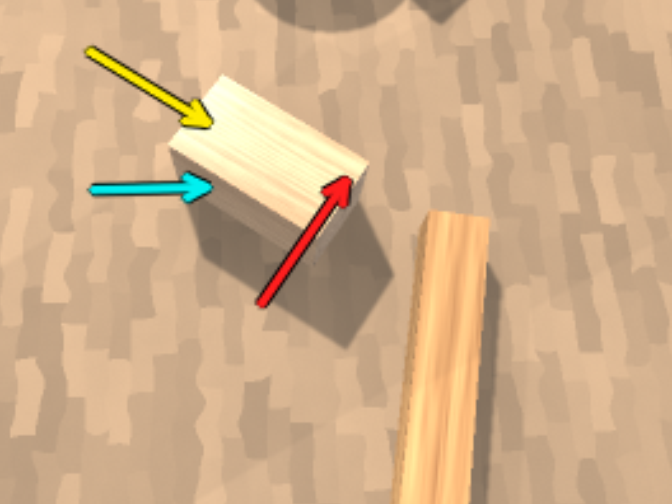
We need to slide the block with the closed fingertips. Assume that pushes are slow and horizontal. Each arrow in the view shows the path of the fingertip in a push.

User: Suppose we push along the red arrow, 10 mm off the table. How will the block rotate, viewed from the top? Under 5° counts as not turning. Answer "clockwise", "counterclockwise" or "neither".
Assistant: counterclockwise
